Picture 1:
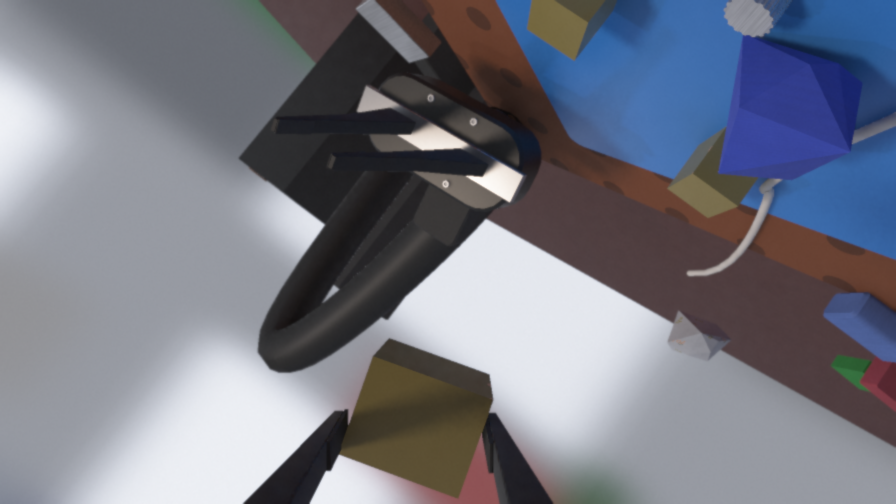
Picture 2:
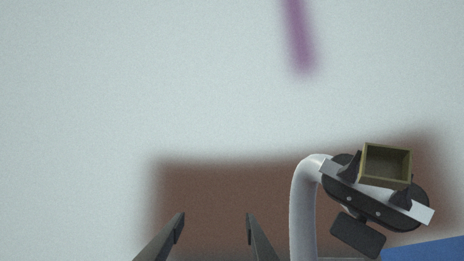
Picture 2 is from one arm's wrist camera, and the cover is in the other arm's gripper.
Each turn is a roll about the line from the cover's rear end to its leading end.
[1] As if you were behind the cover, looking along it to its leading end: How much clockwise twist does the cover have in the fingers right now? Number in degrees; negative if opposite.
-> 18.8

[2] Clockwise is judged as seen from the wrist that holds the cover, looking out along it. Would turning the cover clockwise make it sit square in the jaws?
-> No
